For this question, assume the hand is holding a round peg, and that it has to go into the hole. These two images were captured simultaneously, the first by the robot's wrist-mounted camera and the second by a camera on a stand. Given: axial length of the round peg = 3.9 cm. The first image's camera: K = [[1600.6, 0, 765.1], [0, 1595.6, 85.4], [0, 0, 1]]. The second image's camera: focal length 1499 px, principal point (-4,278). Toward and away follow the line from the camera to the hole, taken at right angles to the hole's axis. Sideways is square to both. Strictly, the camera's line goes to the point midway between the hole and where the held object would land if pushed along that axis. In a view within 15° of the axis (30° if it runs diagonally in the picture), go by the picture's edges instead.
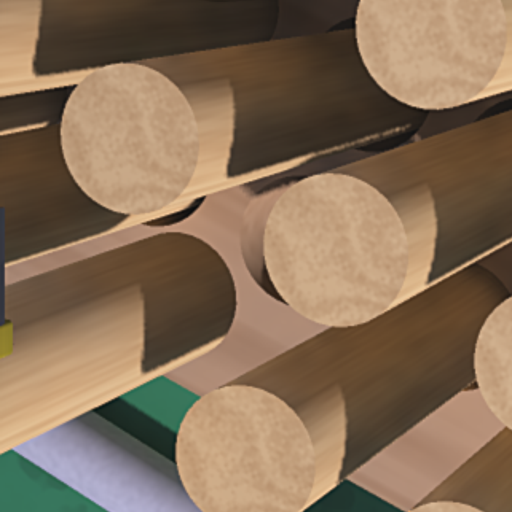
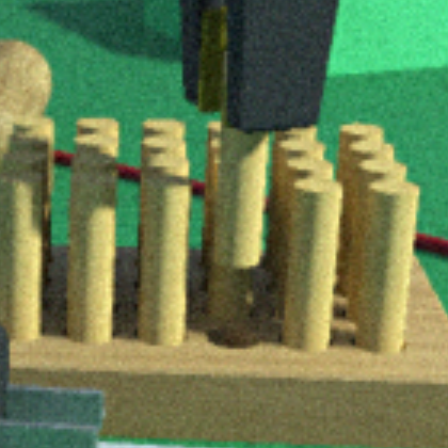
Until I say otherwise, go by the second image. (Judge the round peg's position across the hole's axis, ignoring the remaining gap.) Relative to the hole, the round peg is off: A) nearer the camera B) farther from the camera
A
